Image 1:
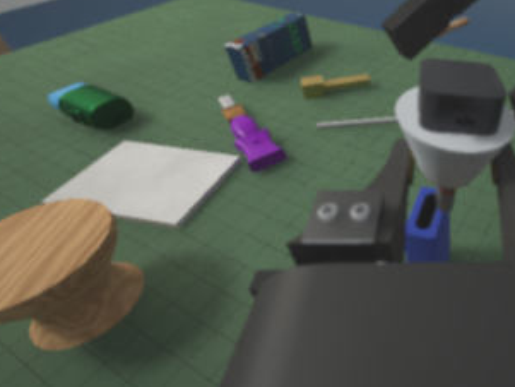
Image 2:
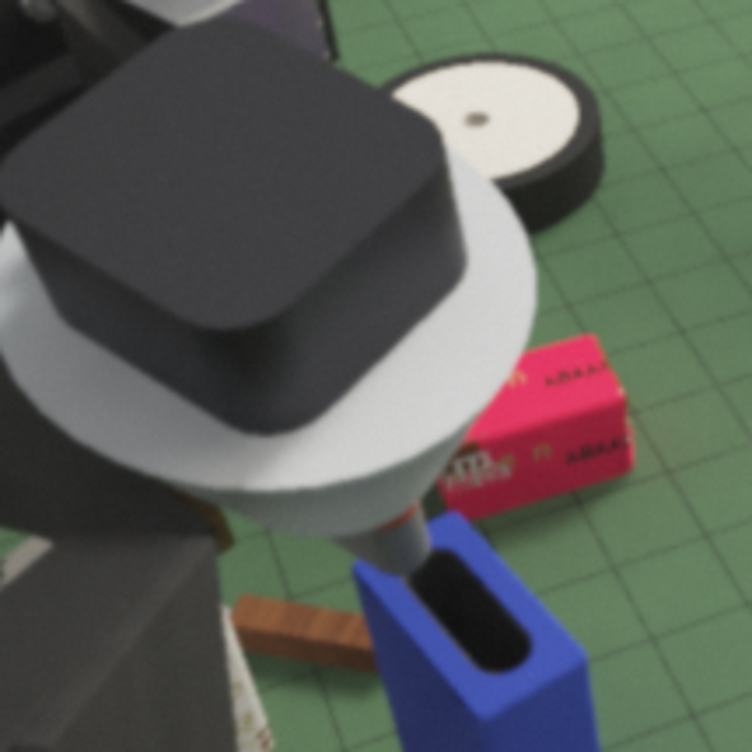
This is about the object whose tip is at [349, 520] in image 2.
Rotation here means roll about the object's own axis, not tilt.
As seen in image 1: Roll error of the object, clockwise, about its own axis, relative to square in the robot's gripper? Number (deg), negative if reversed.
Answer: -4
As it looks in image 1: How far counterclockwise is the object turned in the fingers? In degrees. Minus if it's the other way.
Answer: 4
